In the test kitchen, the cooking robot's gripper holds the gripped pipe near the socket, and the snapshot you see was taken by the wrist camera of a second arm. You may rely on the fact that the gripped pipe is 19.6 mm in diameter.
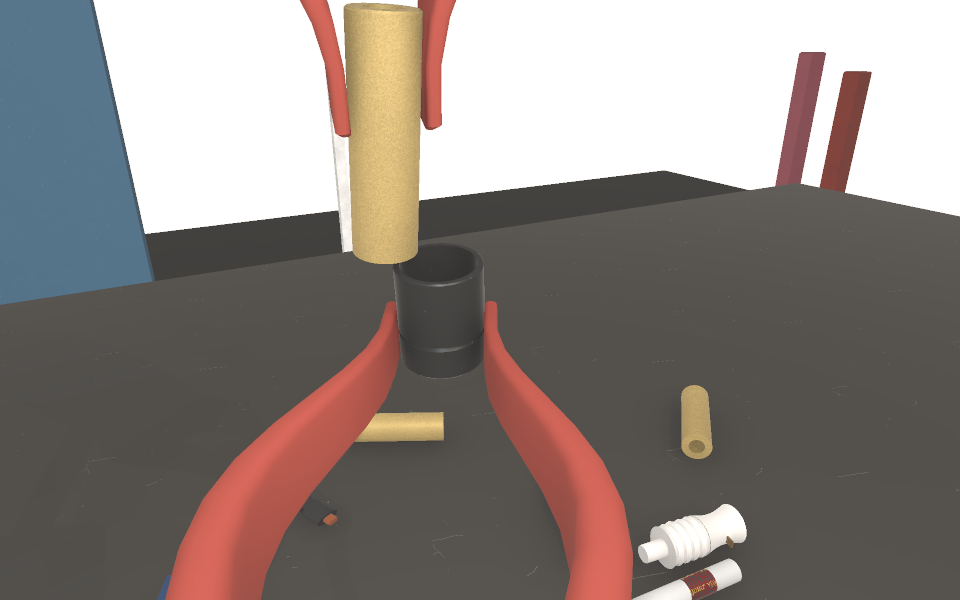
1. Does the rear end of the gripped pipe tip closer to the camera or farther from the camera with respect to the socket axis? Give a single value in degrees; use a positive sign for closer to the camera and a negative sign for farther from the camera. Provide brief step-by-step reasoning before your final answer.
Tip at x=385, y=249
50 mm back along its center line: x=384, y=77
If it were straight, that would be at x=368, y=78
The difference has a component of 0.5 px farther from the camera
At about 0.8 px/mm, that's 0.5 / 0.8 = 0.6 mm
Its rear end leans asin(0.6 / 50) = 1° that way, so its tip points closer to the camera
So: -1
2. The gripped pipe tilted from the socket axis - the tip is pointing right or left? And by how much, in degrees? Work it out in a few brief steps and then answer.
Tip at x=385, y=249
50 mm back along its center line: x=384, y=77
If it were straight, that would be at x=368, y=78
The difference has a component of 15.8 px right
At about 3.85 px/mm, that's 15.8 / 3.85 = 4.1 mm
Its rear end leans asin(4.1 / 50) = 5° that way, so its tip points left
So: Left, 5 degrees
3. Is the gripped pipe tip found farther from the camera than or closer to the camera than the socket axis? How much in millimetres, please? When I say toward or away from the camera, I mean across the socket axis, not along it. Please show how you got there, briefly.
Tip at x=385, y=249, socket at x=438, y=262
Gap along the axis ≈ 2.6 mm
Pushed straight in, it lands at x=386, y=257
Its miss has a component of 9.1 px farther from the camera
Scale that way ≈ 1.52 px/mm
Offset = 9.1 / 1.52 = 6.0 mm
So: Farther, 6.0 mm
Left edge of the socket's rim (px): x=399, y=265
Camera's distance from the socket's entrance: 18.6 cm
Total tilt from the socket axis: 5 degrees
